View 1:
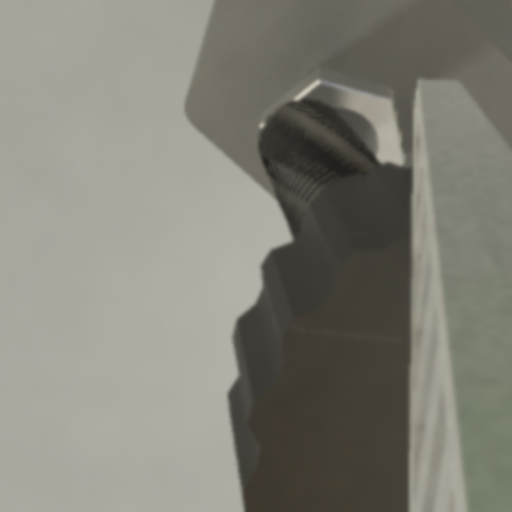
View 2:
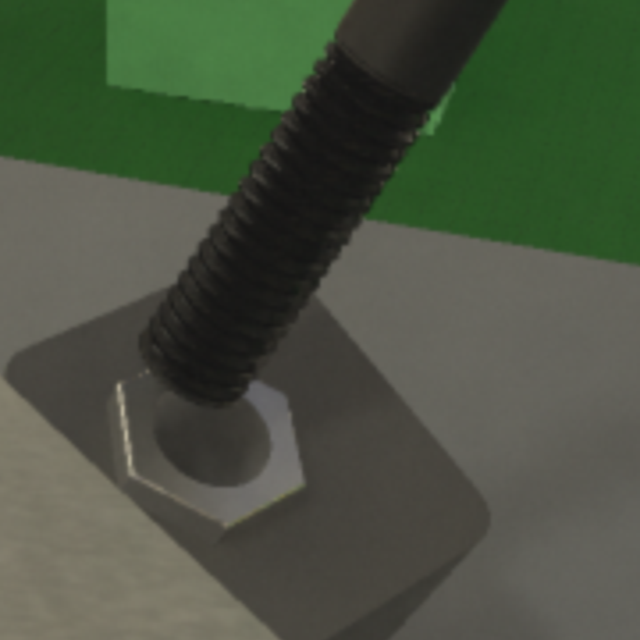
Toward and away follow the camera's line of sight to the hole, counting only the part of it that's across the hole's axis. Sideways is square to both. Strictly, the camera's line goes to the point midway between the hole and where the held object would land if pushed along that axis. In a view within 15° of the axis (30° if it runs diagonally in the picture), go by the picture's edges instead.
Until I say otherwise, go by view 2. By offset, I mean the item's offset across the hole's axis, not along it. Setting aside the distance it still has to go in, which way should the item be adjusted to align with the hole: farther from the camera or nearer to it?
Nearer
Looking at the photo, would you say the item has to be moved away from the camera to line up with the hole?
No
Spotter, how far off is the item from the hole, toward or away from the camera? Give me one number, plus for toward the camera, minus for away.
-3.0 mm
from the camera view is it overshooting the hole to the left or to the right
to the left
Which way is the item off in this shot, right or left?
It's off to the left.
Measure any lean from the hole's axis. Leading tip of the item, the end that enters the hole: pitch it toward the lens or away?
Away
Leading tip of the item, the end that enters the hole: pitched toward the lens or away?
Toward the lens
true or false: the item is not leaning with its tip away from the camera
true
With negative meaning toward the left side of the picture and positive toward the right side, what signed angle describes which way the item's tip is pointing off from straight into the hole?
-3°
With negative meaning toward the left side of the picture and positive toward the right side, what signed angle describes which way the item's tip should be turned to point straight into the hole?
+3°
